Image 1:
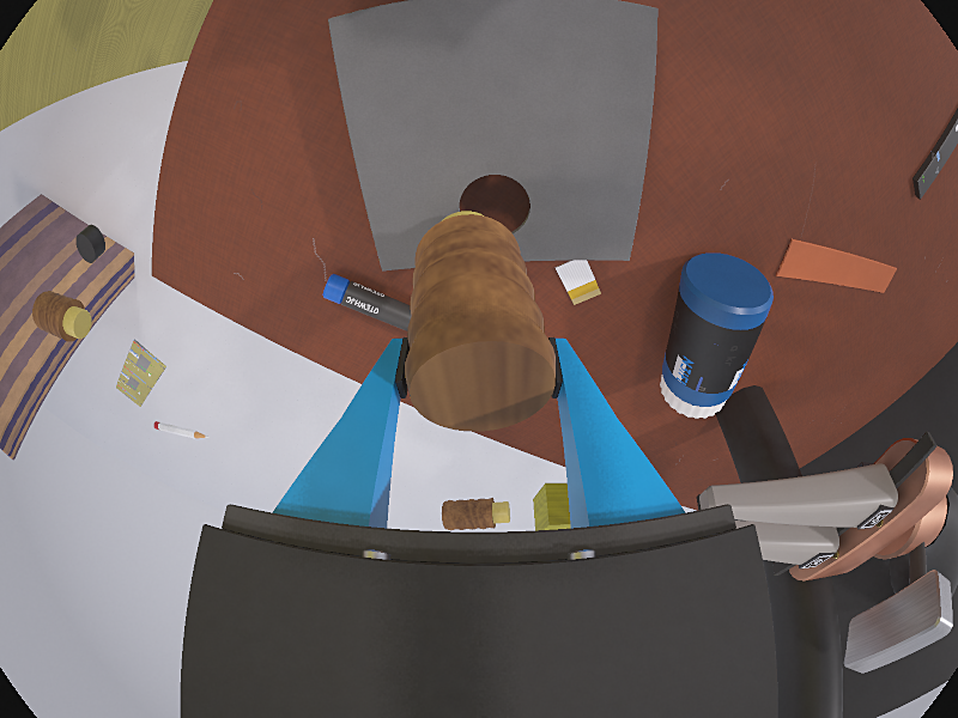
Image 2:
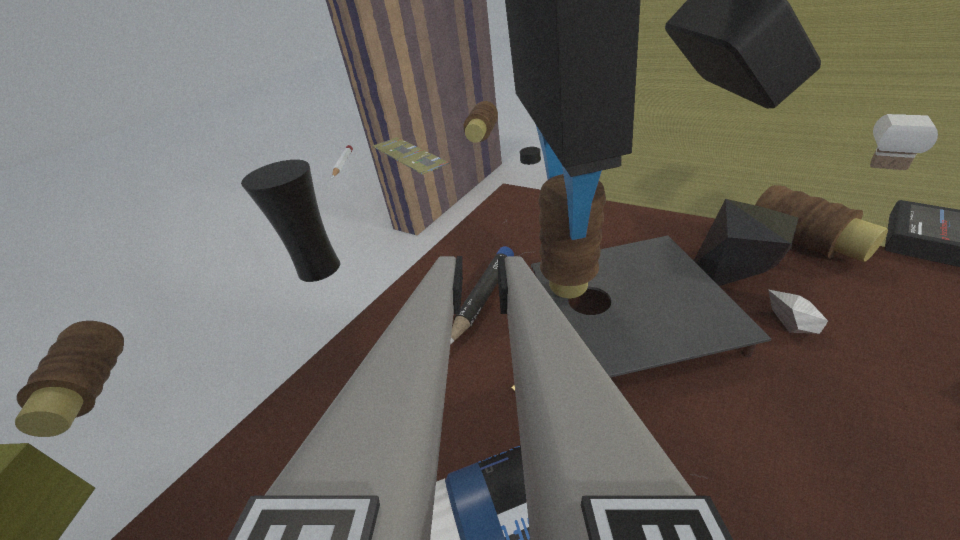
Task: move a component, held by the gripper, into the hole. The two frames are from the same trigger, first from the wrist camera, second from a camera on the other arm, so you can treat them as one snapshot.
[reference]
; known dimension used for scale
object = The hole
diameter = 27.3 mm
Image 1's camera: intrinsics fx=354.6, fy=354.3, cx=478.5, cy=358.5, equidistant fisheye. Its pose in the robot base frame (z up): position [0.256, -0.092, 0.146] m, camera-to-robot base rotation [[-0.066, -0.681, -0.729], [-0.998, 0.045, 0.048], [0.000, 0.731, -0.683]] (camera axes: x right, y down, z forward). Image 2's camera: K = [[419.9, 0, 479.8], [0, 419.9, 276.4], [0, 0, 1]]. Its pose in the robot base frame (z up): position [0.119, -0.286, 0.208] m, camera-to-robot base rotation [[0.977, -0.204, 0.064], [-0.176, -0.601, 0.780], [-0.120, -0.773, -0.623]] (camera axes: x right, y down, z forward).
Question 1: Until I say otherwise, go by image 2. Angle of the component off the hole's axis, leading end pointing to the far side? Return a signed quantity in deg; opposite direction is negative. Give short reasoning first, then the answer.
Leading end at (568, 285)
30 mm back along its center line: (569, 250)
If it were straight, that would be at (569, 248)
The difference has a component of 2.4 px to the near side
At about 0.95 px/mm, that's 2.4 / 0.95 = 2.5 mm
Its back end leans asin(2.5 / 30) = 5° that way, so its leading end points to the far side
Final answer: 5
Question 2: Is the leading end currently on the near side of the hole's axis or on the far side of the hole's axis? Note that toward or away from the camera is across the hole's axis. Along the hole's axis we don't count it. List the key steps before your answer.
Image 2: leading end at (568, 285), hole at (589, 300)
Image 1: leading end at (465, 238), hole at (494, 207)
Let g be the gap along the axis, d the offset away from image 2's camera, and s the offset to the right in image 2
s ≈ -13.8 mm
In image 2 it looks 9.0 mm out along the axis: 0.74 g + 0.67 d + 0.02 s = 9.0
In image 1 it looks -12.4 mm across the axis (right is positive): -0.91 d + 0.41 s = -12.4
Solving: g = 5.8 mm, d = 7.4 mm
Final answer: Far side
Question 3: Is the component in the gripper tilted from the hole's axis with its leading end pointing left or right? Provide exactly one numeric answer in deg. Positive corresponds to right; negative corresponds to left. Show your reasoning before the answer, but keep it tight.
Leading end at (568, 285)
30 mm back along its center line: (569, 250)
If it were straight, that would be at (569, 248)
The difference has a component of 0.9 px right
At about 1.66 px/mm, that's 0.9 / 1.66 = 0.5 mm
Its back end leans asin(0.5 / 30) = 1° that way, so its leading end points left
Final answer: -1
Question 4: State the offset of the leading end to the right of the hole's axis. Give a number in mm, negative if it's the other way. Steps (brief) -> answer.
Leading end at (568, 285), hole at (589, 300)
Gap along the axis ≈ 5.8 mm
Pushed straight in, it lands at (568, 291)
Its miss has a component of 21.4 px left
Scale that way ≈ 1.56 px/mm
Offset = 21.4 / 1.56 = 13.7 mm
Final answer: -13.7
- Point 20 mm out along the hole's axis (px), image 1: (497, 230)
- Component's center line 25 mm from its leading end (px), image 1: (469, 274)
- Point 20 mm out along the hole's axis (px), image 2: (590, 276)
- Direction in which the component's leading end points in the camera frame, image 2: [0.12, 0.72, 0.69]
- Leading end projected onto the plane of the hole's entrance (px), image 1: (465, 232)
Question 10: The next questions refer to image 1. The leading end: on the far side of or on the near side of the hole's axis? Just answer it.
Far side
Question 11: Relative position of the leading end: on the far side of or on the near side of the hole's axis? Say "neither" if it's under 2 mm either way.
Far side
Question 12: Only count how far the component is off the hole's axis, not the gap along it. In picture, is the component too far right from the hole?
No
